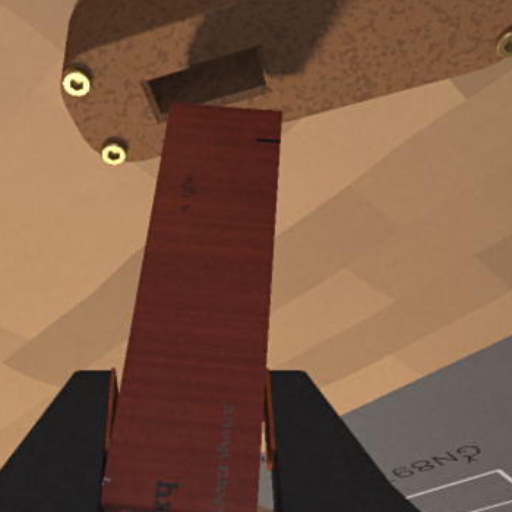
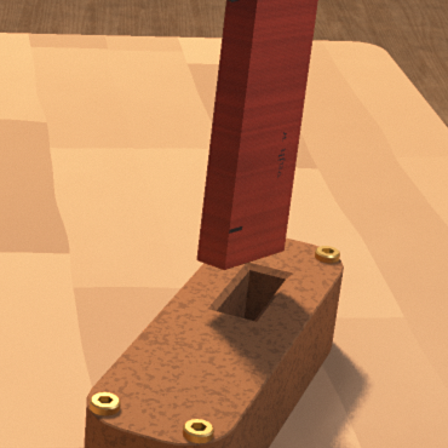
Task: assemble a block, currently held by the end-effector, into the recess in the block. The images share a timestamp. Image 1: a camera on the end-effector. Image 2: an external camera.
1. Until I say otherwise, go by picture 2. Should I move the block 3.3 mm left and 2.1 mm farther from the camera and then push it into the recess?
No. That move goes the wrong way. Swing the block's rear end 8 degrees closer to the camera, pivoting on its leading end. Turn it 18 degrees counterclockwise, as seen from its rear end. Shift the block 3.3 mm right and 2.1 mm farther from the camera. Then guide it straight in.
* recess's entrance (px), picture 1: (207, 86)
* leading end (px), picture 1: (225, 120)
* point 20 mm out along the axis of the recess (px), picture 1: (210, 148)
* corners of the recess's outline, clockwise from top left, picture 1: (146, 84), (257, 51), (267, 88), (161, 118)
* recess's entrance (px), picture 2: (251, 290)
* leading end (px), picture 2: (241, 256)
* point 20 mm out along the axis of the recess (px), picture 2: (260, 212)
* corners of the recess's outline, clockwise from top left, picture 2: (250, 265), (286, 274), (253, 317), (214, 307)
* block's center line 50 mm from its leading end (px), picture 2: (268, 37)
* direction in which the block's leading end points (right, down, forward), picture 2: [-0.10, 0.93, 0.35]
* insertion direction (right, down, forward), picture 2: [-0.07, 0.87, 0.48]
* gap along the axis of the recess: 9.5 mm
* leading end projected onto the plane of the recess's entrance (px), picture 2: (236, 293)
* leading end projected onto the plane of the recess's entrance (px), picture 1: (223, 92)
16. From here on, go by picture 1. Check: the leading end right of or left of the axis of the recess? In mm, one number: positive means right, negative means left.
3.4
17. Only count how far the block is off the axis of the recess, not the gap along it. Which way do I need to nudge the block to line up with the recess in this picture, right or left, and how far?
Left, 3.4 mm
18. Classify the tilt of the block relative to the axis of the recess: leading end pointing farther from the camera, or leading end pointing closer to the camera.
closer
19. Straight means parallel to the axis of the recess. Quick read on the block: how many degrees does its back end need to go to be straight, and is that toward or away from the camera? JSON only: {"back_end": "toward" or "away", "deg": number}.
{"back_end": "toward", "deg": 4}
